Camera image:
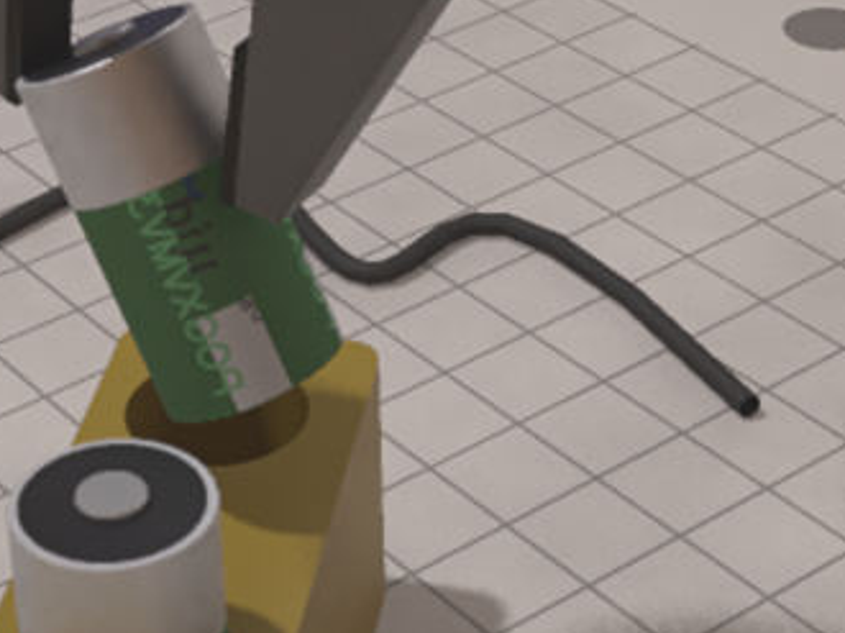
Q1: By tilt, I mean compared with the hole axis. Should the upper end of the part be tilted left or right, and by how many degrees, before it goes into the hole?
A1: Right, 20 degrees
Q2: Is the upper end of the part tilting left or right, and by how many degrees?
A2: Left, 20 degrees
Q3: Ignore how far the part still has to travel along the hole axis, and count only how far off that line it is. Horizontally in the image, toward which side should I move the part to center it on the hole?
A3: The left.
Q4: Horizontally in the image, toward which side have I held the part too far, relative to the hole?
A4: The right.
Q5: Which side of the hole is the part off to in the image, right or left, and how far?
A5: Right, 5.8 mm
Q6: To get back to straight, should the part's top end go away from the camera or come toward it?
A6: Toward
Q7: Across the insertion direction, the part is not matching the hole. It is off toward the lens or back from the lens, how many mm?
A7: Toward the lens, 13.5 mm.
